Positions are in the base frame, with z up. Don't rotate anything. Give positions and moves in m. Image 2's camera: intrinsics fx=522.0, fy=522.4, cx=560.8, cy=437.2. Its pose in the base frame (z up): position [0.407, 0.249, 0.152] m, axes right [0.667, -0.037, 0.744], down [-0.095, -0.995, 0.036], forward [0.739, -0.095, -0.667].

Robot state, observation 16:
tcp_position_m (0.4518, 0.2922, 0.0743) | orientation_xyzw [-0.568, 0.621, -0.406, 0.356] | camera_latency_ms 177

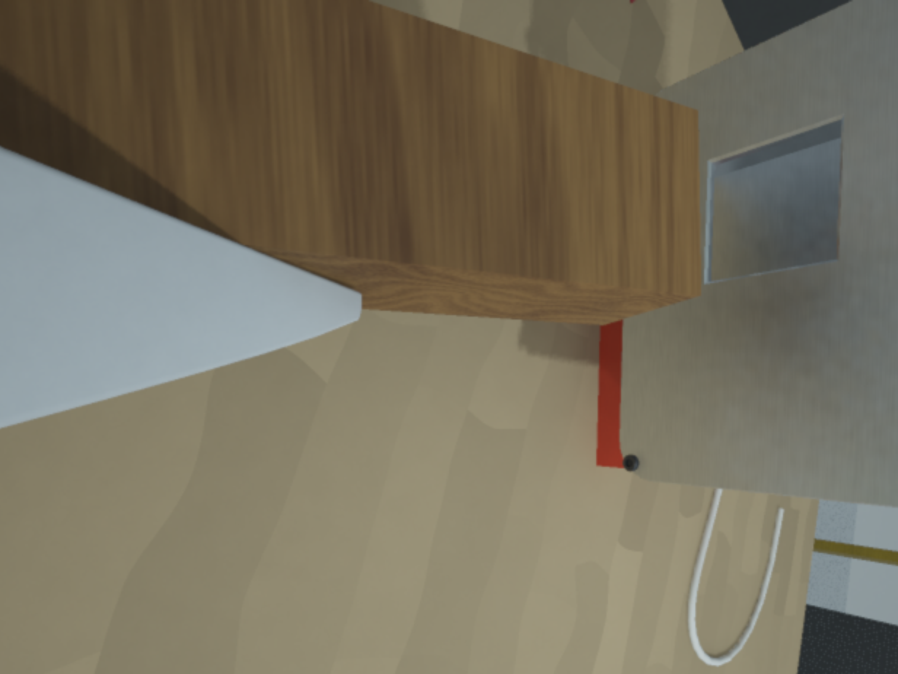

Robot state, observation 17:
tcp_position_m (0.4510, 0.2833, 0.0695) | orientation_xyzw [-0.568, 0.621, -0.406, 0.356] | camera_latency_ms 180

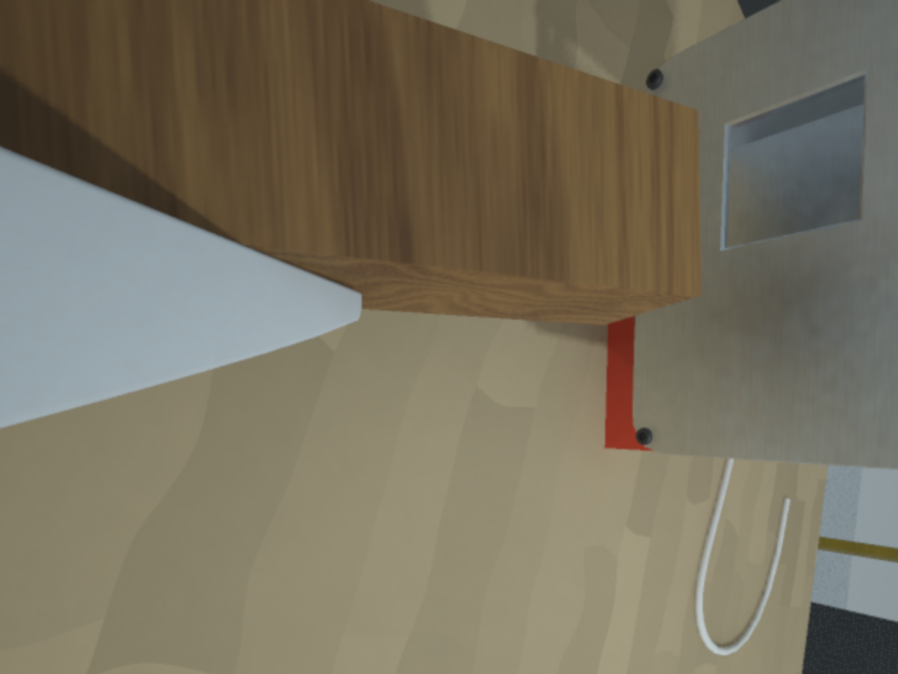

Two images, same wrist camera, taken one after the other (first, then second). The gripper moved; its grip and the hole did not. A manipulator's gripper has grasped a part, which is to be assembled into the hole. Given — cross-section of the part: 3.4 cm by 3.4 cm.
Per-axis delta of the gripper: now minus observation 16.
(-0.0008, -0.0089, -0.0048)
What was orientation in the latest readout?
[-0.568, 0.621, -0.406, 0.356]
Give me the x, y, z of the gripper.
(0.4510, 0.2833, 0.0695)
